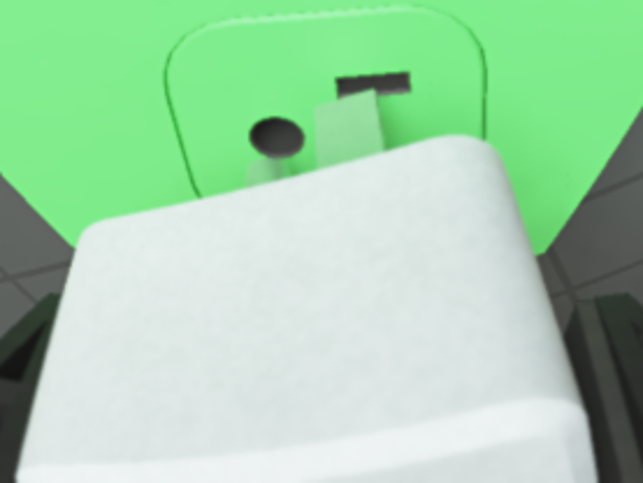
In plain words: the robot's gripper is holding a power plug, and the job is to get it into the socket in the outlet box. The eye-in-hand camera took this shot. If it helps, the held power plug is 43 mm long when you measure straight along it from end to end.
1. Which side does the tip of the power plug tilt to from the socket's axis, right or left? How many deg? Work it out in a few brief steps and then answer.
Tip at (319, 157)
30 mm back along its center line: (329, 402)
If it were straight, that would be at (311, 405)
The difference has a component of 18.1 px right
At about 12.83 px/mm, that's 18.1 / 12.83 = 1.4 mm
Its back end leans asin(1.4 / 30) = 3° that way, so its tip points left
So: left, 3°
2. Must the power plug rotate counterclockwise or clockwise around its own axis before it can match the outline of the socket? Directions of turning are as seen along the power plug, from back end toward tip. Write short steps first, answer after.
Across its tip, its midline runs from (248, 175) to (392, 136)
Matched to the socket, that would run from (243, 163) to (395, 149)
So it's rolled about 13° counterclockwise
So: clockwise
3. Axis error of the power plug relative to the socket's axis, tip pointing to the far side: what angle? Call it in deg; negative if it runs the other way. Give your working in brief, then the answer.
Tip at (319, 157)
30 mm back along its center line: (329, 402)
If it were straight, that would be at (311, 405)
The difference has a component of 2.5 px to the near side
At about 5.63 px/mm, that's 2.5 / 5.63 = 0.4 mm
Its back end leans asin(0.4 / 30) = 1° that way, so its tip points to the far side
So: 1
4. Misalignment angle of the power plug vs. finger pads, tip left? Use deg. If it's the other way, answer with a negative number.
3
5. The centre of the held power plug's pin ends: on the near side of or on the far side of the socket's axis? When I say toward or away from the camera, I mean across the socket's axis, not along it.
far side
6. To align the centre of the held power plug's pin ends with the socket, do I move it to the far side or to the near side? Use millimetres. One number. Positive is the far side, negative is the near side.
-1.3
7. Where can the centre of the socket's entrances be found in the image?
(330, 134)
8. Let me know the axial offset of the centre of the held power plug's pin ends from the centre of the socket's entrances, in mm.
2.3 mm
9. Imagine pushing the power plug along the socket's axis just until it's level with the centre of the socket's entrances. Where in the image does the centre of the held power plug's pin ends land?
(319, 143)
